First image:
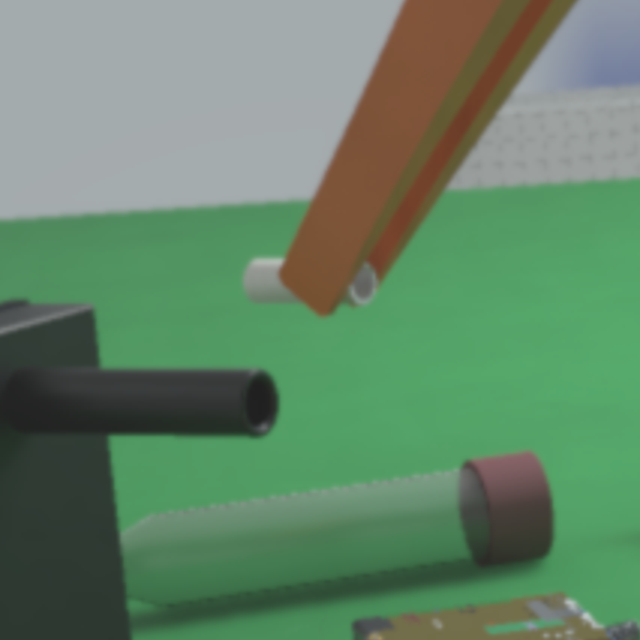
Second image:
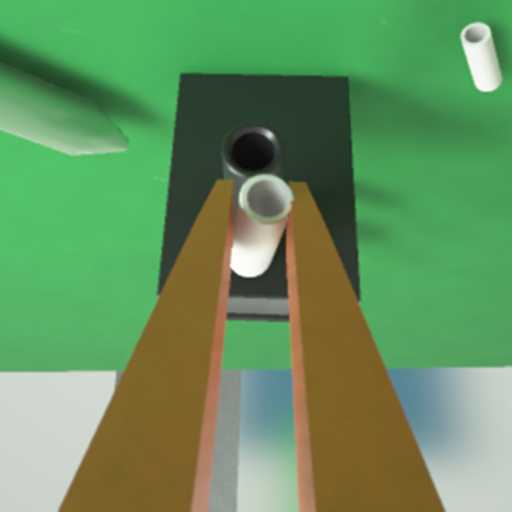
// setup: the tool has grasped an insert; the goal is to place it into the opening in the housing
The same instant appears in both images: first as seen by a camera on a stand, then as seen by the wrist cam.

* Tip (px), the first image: (257, 281)
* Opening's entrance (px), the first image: (261, 403)
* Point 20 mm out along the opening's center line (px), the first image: (348, 404)
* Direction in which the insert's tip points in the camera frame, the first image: [-0.77, -0.08, 0.64]
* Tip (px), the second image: (249, 254)
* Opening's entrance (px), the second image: (253, 149)
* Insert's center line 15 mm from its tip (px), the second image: (258, 224)
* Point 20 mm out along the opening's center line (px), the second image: (253, 95)
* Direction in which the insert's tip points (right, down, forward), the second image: [-0.08, 0.49, 0.87]
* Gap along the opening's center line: 2.0 mm
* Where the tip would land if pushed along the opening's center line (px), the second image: (249, 258)
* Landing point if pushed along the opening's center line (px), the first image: (249, 281)

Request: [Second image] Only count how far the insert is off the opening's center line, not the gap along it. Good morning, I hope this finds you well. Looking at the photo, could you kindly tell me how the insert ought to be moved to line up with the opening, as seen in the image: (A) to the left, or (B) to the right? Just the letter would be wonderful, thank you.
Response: B

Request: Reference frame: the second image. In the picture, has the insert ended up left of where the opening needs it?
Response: Yes

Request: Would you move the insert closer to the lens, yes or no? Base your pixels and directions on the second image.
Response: No

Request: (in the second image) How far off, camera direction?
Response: 23.3 mm too close to the camera.

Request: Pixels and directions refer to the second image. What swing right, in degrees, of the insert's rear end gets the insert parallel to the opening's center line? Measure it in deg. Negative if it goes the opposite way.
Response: -6

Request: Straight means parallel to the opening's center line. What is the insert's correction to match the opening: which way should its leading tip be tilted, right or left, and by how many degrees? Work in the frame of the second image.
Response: Right, 6 degrees

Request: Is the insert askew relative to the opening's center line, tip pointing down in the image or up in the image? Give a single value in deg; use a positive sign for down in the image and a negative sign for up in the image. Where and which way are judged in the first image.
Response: -1
